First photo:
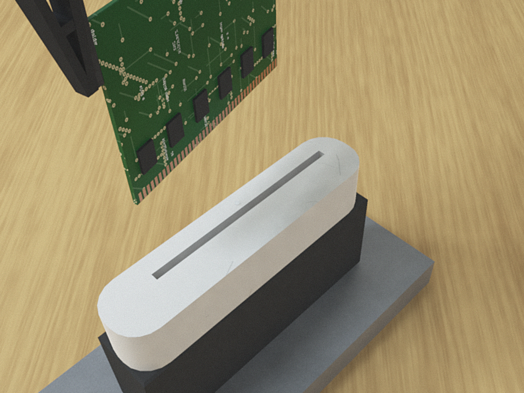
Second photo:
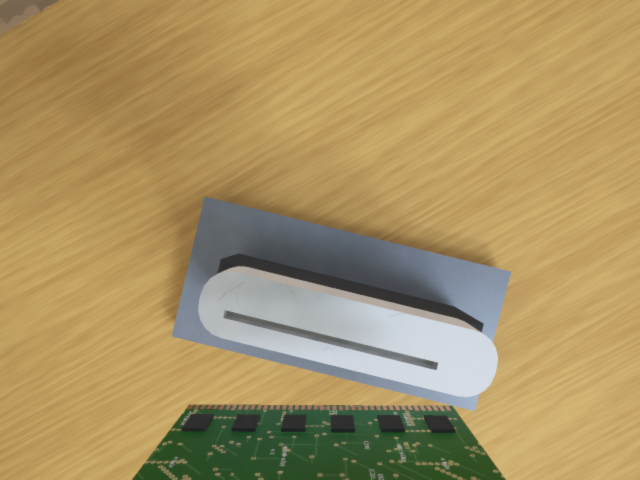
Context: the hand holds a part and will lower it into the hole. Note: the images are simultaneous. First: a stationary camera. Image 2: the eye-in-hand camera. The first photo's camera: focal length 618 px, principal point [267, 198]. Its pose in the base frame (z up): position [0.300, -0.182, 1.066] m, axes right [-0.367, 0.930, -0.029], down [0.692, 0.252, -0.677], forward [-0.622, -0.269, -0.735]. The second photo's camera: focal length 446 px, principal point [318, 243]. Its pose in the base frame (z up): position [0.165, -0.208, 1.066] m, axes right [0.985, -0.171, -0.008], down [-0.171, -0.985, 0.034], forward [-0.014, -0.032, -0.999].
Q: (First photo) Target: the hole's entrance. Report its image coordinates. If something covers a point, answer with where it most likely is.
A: [245, 209]
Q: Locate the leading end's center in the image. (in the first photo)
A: [213, 127]
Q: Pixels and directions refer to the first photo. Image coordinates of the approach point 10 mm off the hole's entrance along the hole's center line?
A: [243, 191]
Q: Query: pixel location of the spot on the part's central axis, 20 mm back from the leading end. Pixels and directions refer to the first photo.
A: [207, 81]
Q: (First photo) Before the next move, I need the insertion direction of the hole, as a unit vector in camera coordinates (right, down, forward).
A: [0.03, 0.68, 0.74]
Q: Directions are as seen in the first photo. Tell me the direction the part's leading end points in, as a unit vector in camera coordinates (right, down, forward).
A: [0.03, 0.68, 0.73]
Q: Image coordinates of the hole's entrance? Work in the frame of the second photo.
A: [330, 340]
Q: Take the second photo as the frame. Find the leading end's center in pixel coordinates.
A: [320, 407]
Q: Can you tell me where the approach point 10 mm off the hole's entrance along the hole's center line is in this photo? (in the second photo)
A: [331, 347]
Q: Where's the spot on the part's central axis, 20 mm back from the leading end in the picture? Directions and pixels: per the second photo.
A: [319, 435]
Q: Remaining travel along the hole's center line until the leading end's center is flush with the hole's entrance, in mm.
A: 31.7 mm
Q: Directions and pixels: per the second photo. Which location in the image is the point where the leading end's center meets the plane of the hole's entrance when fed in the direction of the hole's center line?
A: [320, 375]
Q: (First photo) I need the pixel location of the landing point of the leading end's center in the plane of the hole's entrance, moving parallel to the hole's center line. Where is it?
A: [220, 189]
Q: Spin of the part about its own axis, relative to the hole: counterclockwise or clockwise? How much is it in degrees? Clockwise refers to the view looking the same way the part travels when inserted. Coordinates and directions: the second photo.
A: 13.8° counterclockwise
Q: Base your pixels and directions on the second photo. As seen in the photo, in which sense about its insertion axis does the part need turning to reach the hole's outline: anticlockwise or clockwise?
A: clockwise
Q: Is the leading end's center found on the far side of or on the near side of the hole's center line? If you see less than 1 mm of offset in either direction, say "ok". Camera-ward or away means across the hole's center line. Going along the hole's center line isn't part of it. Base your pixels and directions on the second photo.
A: far side
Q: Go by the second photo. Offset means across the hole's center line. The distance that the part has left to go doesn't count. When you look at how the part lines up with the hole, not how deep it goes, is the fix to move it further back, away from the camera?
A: No
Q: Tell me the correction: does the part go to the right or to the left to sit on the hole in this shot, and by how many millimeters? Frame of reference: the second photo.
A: To the right, 4.4 millimeters
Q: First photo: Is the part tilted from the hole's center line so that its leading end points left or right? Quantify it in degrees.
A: 0.2° left
